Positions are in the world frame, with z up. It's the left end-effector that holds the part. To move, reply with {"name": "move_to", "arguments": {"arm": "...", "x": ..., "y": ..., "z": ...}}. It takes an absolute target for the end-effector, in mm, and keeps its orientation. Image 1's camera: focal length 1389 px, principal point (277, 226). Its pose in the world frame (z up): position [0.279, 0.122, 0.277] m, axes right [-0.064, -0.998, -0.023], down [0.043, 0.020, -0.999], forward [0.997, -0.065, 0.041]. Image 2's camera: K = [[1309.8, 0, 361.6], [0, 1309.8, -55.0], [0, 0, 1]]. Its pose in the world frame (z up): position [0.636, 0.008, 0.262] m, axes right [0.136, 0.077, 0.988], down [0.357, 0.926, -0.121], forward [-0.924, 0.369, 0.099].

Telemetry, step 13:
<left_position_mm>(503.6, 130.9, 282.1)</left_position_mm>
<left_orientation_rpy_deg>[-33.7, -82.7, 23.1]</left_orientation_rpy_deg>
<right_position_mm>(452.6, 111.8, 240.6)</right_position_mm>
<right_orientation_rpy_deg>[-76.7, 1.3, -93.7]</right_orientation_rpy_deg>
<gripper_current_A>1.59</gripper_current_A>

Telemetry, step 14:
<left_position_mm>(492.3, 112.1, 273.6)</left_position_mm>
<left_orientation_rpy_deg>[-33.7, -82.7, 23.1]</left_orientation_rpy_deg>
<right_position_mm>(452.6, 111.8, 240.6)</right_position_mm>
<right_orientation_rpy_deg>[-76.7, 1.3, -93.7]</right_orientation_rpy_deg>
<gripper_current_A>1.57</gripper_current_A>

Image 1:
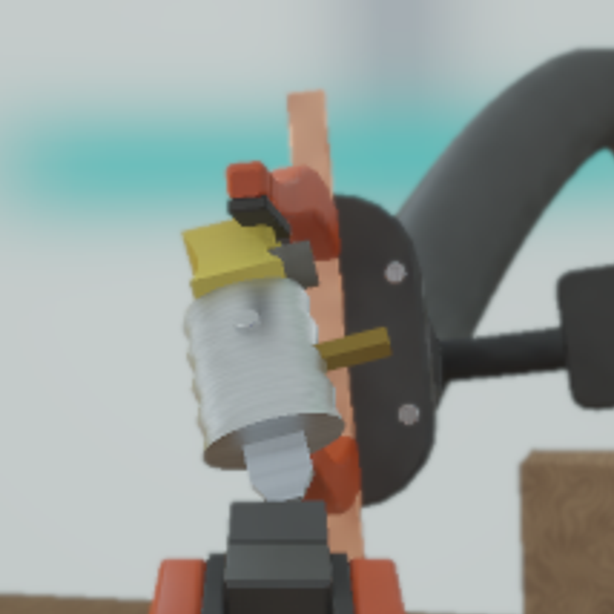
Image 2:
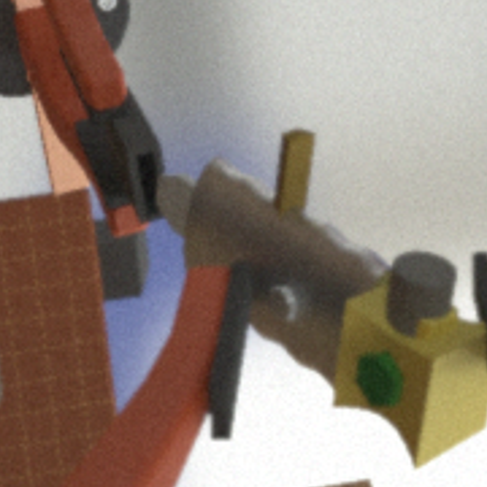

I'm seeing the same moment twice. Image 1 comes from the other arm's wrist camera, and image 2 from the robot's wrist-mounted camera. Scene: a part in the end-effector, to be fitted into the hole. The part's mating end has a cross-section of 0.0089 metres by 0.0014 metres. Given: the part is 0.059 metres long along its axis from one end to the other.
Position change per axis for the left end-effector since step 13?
(-11.3, -18.8, -8.5)
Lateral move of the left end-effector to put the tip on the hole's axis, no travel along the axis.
{"name": "move_to", "arguments": {"arm": "left", "x": 492.5, "y": 113.3, "z": 273.1}}
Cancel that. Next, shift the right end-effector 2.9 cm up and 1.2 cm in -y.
{"name": "move_to", "arguments": {"arm": "right", "x": 452.6, "y": 99.8, "z": 269.6}}
